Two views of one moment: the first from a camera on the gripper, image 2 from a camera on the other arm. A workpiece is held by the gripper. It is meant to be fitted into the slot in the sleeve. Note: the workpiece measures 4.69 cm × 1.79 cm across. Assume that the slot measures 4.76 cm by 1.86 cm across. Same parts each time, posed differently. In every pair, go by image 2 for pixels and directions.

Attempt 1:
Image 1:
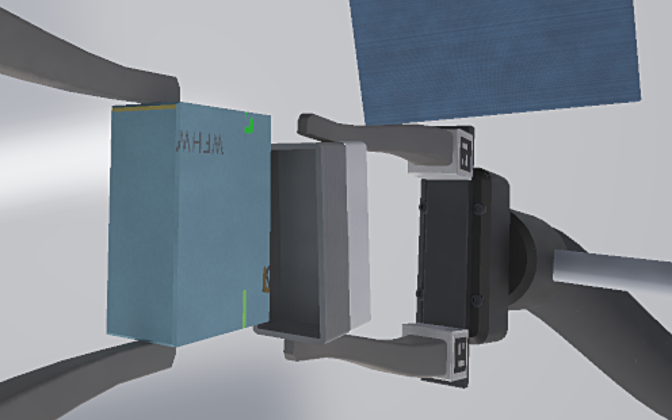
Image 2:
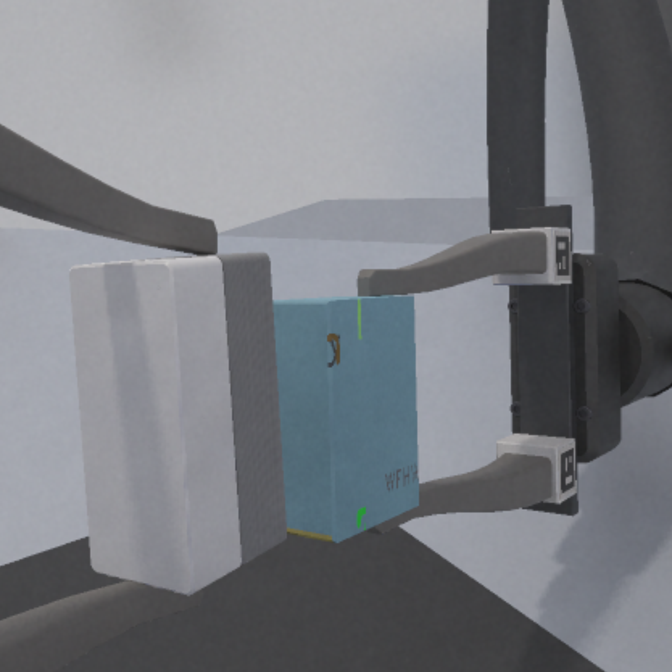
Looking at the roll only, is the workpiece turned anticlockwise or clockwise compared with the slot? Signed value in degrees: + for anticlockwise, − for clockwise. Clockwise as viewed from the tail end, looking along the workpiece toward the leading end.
0
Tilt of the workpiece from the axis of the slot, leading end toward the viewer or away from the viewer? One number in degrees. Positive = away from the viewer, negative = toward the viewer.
1
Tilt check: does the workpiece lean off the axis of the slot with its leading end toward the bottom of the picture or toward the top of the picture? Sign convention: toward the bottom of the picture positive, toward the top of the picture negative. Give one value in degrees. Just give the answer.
-4
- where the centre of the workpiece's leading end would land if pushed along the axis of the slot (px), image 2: x=230, y=442

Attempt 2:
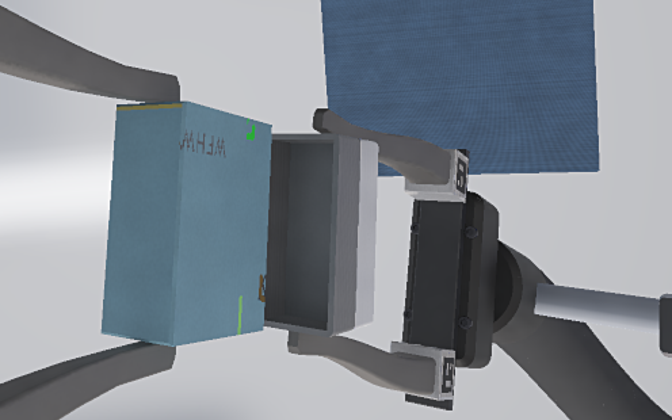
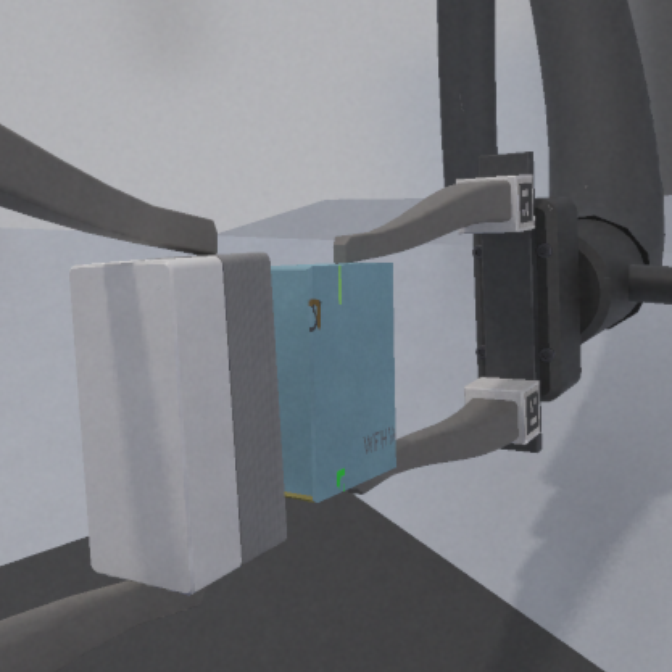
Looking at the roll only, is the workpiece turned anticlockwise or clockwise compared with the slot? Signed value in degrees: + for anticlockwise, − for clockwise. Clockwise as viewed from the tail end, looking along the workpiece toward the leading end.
1
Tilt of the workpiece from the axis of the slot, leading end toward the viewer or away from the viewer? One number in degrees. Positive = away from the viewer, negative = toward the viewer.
0
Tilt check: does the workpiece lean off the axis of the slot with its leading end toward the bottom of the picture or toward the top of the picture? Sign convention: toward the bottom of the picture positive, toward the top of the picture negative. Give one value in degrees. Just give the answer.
-2
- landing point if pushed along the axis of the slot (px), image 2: x=207, y=403
